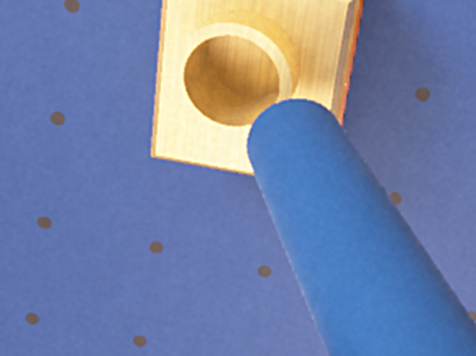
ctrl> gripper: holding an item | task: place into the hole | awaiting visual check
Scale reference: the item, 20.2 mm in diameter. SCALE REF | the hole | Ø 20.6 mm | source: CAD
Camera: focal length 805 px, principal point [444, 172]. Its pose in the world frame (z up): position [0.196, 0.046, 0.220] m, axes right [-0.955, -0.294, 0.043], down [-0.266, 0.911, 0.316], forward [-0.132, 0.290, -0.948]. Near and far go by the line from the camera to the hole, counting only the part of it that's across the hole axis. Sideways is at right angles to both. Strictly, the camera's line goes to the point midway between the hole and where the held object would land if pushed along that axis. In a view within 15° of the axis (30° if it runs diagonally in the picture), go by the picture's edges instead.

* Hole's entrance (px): [231, 81]
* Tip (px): [294, 143]
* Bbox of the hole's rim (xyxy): [183, 34, 280, 126]
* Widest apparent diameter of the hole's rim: 100 px
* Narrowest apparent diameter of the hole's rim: 89 px
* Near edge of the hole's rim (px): [253, 41]
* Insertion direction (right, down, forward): [-0.02, -0.40, 0.92]
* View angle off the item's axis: 28 degrees
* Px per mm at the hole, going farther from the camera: 4.3
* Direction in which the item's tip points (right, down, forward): [-0.37, -0.45, 0.81]
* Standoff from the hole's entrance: 10.0 mm
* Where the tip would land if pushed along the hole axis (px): [301, 126]
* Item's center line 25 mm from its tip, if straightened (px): [274, 194]
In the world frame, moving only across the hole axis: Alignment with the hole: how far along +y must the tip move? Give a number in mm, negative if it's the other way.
-5.6
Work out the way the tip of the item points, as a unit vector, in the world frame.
[0.37, -0.06, -0.93]
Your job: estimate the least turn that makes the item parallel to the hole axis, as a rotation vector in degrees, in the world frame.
[-2, 21, -2]
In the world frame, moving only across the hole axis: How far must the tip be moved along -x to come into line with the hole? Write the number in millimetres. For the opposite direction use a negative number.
-16.6
